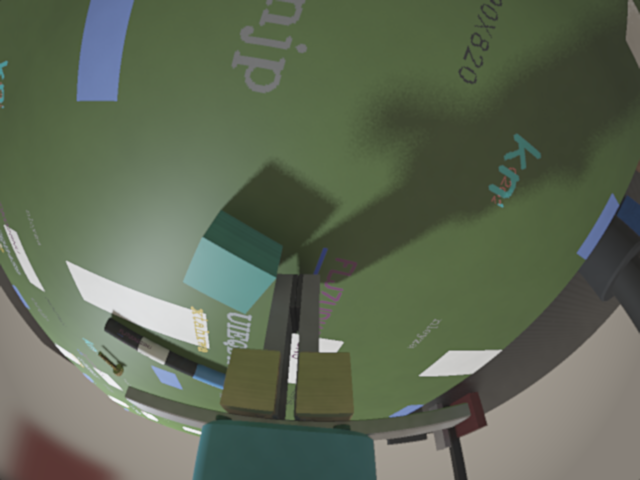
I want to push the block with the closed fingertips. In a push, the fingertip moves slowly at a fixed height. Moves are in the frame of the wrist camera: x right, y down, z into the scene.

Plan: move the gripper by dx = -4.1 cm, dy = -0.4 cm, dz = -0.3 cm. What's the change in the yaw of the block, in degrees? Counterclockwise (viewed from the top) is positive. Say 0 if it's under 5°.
-48
